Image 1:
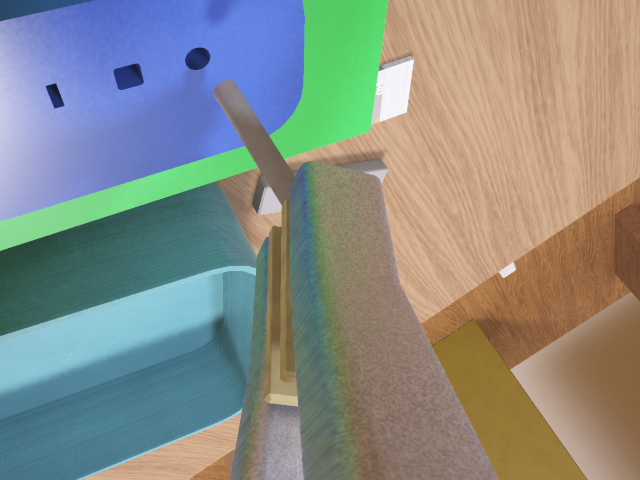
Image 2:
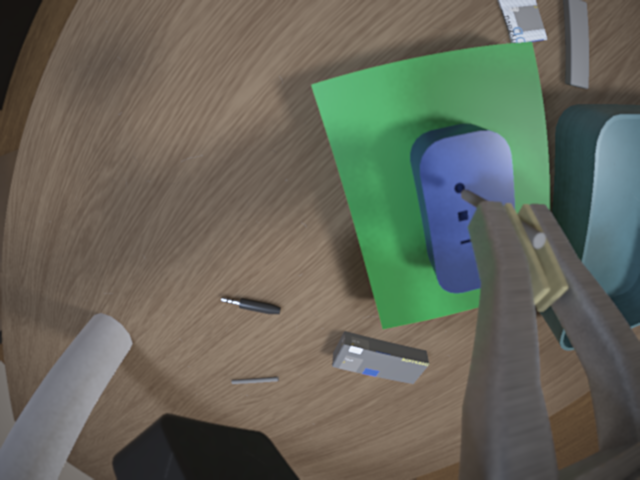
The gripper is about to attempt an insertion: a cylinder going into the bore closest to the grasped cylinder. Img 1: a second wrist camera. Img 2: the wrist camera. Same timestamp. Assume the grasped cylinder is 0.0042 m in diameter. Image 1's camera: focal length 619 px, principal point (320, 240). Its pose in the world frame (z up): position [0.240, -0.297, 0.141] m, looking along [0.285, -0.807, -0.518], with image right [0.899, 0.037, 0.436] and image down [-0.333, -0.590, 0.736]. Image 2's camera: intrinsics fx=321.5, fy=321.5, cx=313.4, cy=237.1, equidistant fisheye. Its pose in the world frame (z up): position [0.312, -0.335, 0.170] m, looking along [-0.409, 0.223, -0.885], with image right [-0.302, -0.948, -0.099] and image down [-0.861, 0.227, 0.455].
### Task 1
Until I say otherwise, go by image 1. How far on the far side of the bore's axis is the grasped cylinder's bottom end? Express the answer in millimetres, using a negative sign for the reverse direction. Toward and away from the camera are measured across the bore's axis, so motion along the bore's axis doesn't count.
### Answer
0

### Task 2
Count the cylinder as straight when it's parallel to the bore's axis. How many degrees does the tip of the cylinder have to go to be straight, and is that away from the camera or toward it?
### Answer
8.1°, away from the camera

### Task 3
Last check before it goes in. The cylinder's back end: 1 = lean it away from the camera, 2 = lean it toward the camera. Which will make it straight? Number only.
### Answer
2
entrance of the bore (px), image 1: (197, 58)
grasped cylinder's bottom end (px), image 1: (224, 89)
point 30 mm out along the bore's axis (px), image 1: (263, 172)
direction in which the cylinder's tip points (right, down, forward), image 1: [-0.49, -0.78, 0.39]
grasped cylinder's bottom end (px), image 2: (465, 194)
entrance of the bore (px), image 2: (459, 188)
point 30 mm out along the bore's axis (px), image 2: (487, 218)
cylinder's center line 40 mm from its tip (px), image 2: (527, 232)
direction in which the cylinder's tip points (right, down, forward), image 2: [0.00, -0.36, 0.93]
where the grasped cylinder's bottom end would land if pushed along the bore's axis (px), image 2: (457, 185)
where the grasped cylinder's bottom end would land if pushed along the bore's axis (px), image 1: (203, 53)
